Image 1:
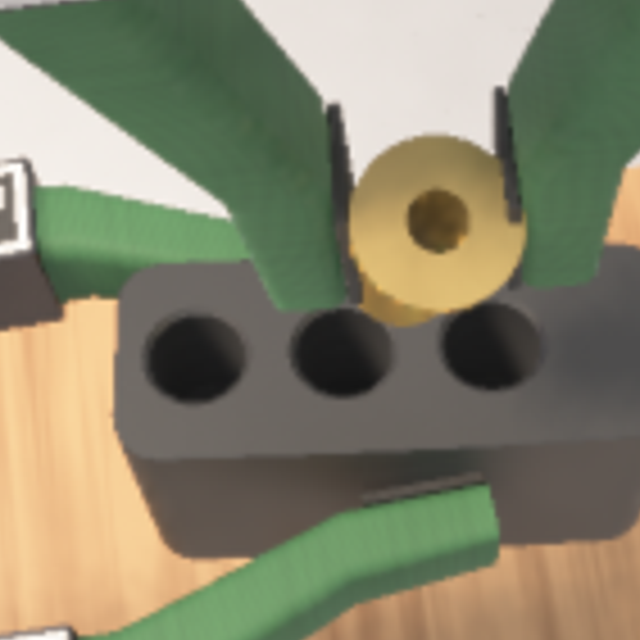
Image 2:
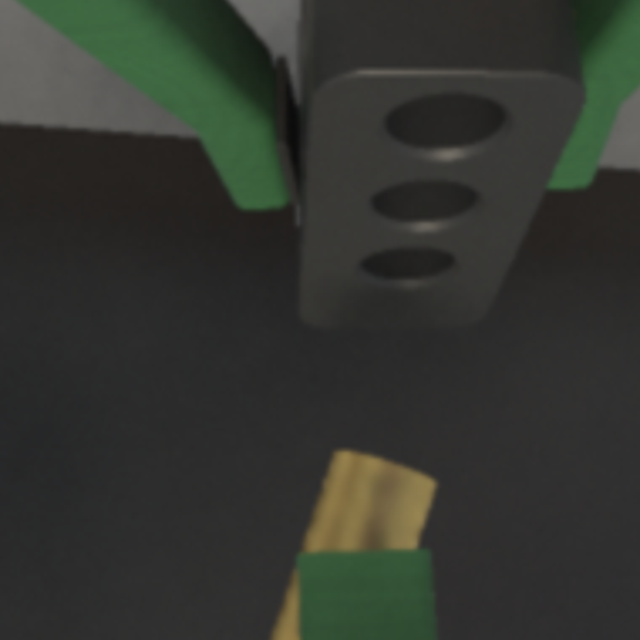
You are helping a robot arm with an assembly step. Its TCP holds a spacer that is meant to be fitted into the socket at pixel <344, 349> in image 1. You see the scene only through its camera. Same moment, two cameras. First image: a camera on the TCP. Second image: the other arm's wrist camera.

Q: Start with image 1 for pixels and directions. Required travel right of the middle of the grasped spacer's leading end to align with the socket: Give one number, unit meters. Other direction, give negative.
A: -0.0074
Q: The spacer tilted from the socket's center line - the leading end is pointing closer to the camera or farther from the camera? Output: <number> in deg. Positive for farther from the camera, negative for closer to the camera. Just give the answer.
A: 20
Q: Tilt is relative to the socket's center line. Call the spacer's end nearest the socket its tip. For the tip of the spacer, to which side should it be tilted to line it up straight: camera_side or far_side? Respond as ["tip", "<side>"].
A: ["tip", "camera_side"]
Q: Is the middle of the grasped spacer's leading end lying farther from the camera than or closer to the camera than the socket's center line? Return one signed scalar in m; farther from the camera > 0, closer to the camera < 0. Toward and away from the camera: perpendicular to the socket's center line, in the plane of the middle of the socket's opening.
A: -0.0055
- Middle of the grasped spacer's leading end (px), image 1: (402, 271)
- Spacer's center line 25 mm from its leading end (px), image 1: (432, 229)
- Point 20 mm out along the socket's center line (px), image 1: (338, 275)
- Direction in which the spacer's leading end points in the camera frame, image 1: [-0.11, 0.19, 0.97]
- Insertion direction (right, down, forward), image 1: [0.00, 0.51, 0.86]
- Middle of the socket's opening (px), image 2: (424, 207)
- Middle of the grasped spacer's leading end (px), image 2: (385, 469)
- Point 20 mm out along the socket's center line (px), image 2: (434, 364)
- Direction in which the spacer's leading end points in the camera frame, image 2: [0.30, -0.86, 0.41]
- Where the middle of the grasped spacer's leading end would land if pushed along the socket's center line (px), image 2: (374, 232)
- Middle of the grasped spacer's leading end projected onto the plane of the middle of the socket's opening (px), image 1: (402, 385)
